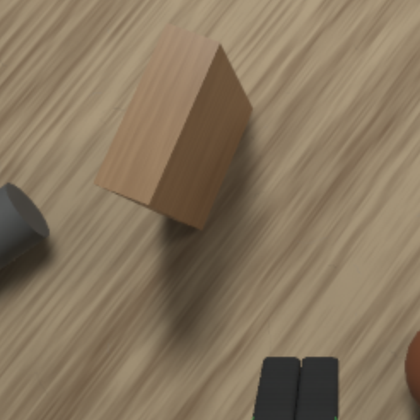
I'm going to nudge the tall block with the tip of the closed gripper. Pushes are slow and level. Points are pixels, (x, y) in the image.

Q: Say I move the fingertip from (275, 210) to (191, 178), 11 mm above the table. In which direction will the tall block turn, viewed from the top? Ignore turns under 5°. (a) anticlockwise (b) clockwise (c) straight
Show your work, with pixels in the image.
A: In the image, it goes mostly left.
The center of mass is at (186, 139). Projected to the push's height, it's at (203, 156).
The push's line passes below the center of mass.
Pushing left, below the center of mass, turns it clockwise.
Answer: b
